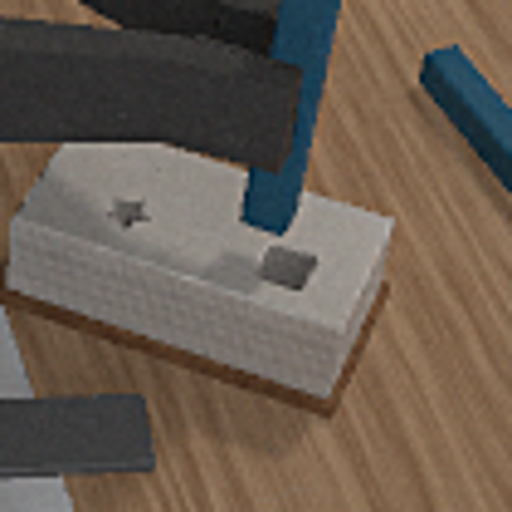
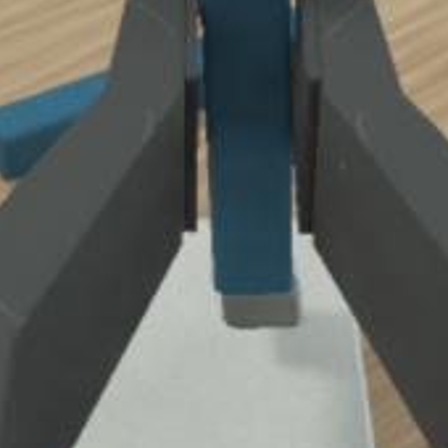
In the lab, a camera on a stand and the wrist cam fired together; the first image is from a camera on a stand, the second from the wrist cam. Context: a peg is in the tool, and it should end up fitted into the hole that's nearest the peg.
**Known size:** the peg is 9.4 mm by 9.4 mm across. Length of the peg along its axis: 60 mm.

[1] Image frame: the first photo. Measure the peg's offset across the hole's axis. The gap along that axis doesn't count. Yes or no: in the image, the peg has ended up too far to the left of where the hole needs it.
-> Yes

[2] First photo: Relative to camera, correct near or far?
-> Near

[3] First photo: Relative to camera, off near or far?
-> Far
